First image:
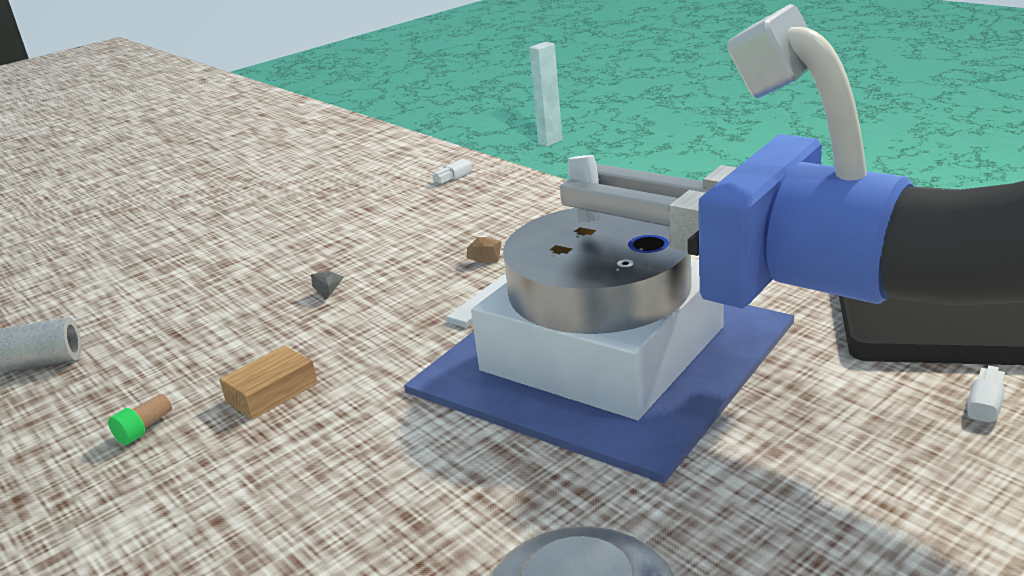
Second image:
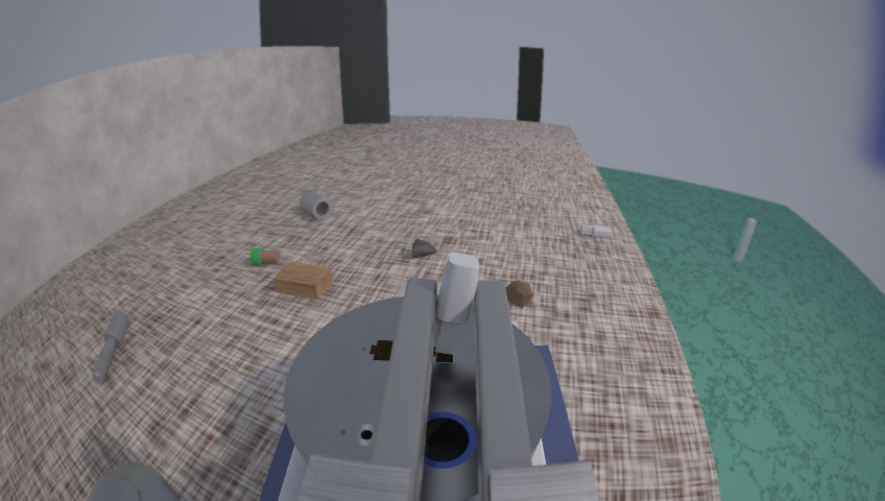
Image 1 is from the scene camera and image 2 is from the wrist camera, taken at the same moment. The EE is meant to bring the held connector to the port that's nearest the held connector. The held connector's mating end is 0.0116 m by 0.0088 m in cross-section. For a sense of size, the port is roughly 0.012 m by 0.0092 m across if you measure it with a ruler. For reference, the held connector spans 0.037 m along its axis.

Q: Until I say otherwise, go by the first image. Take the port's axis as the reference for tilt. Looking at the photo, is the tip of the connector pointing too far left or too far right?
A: It's pointing too far right.

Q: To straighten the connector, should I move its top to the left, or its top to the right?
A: Top to the right

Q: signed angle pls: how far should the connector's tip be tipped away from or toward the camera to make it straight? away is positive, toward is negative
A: +15°

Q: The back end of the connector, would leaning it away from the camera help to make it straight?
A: No

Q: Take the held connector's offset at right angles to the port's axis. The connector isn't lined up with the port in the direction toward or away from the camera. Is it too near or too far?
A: Too near

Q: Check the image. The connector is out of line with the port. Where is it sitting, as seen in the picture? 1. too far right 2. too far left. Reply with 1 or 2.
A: 1

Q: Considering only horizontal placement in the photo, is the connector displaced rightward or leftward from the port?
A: It's displaced rightward.

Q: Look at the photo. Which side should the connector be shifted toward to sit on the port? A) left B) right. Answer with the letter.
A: A
